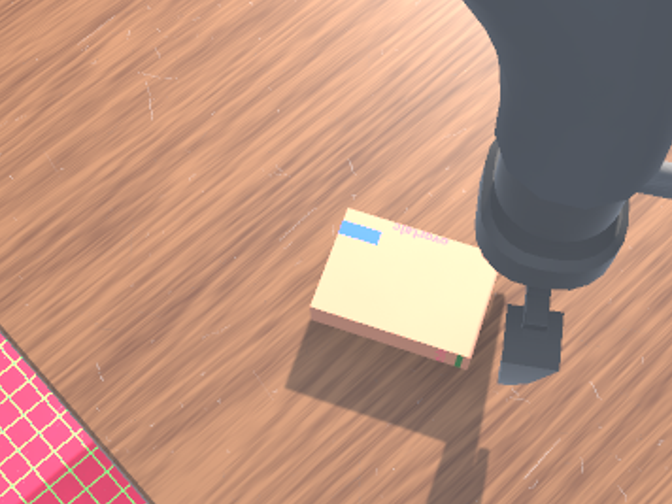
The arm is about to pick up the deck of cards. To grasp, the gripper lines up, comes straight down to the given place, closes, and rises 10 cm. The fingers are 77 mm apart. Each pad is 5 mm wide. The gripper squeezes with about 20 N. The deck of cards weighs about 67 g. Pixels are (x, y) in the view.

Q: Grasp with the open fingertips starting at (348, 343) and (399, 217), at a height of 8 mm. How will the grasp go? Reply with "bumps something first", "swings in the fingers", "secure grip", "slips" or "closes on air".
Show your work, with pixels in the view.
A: Way in: clear.
The fingers overlap it by 9 mm from their tips.
Width at the pads: 59 mm
Once gripped, the pads press on it head-on.
Weight: about 67 g
Center of mass: (406, 287), 17 mm horizontally from the middle of where it's gripped
The pads can hold that.
Answer: secure grip
